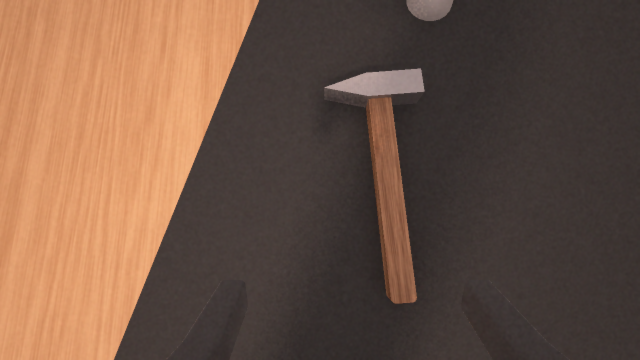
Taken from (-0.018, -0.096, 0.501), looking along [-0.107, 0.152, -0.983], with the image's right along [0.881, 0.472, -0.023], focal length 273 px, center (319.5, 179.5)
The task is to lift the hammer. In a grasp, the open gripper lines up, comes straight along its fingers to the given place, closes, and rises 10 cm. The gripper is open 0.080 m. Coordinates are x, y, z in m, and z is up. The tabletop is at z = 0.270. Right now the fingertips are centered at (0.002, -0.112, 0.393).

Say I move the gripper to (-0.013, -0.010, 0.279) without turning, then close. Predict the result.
It's held firmly, and lifts cleanly.

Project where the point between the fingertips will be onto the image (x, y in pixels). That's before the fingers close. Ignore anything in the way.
(379, 143)

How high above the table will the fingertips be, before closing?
0.009 m
